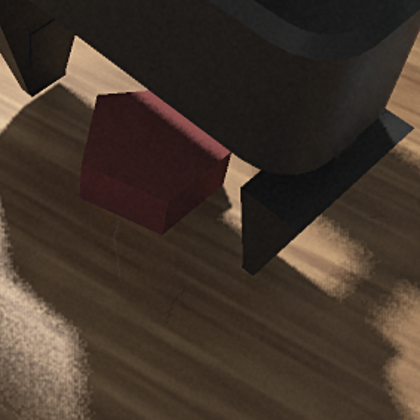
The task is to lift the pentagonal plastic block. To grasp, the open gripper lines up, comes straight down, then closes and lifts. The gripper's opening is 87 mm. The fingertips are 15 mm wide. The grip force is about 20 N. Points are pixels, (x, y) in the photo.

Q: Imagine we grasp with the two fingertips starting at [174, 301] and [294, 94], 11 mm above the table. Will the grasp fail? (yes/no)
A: yes
